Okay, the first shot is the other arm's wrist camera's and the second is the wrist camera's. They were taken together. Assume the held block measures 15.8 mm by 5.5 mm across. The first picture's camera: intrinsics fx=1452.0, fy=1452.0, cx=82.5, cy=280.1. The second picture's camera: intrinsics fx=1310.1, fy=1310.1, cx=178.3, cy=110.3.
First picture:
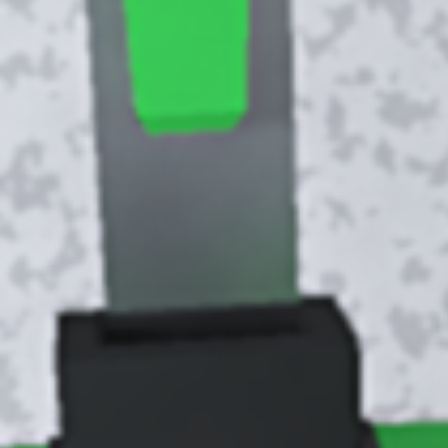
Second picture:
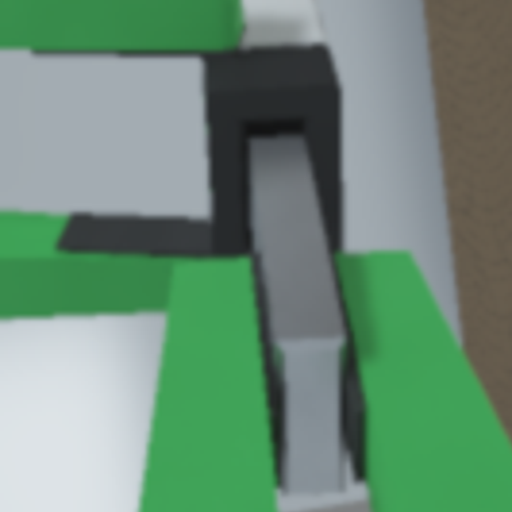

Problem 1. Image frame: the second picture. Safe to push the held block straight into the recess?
Yes. It's lined up and straight, so push it straight in.
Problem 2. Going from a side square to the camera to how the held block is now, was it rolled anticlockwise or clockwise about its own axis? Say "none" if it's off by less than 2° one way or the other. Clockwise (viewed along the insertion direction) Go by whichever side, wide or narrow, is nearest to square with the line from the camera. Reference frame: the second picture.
clockwise
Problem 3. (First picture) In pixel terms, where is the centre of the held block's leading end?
(200,304)
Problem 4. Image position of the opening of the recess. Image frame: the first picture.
(201,326)
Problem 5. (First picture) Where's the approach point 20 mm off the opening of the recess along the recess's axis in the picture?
(190,86)
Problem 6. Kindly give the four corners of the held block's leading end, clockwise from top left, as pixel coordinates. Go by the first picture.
(112,302), (283,291), (290,305), (113,316)
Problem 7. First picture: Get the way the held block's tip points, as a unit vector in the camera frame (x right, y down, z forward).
[0.06, 0.96, 0.27]
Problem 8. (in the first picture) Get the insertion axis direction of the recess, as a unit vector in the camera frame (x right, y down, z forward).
[0.06, 0.96, 0.27]
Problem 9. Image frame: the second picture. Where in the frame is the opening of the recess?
(276,192)
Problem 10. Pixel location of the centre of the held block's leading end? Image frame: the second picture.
(277,201)
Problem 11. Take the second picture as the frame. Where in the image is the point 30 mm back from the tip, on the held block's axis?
(306,385)
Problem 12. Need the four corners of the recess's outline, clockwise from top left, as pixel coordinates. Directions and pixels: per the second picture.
(244,124), (303,121), (306,256), (250,259)
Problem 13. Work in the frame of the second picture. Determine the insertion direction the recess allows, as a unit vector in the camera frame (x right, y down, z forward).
[-0.01, -0.45, 0.89]
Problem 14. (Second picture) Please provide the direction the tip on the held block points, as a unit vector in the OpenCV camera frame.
[-0.01, -0.45, 0.89]
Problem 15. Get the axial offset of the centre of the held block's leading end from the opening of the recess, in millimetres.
1.9 mm
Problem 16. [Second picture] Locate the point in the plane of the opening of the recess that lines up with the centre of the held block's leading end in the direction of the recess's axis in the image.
(276,192)
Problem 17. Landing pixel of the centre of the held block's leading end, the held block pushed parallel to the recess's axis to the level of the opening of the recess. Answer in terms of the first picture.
(201,326)
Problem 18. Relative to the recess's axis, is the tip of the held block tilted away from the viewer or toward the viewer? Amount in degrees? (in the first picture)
0°
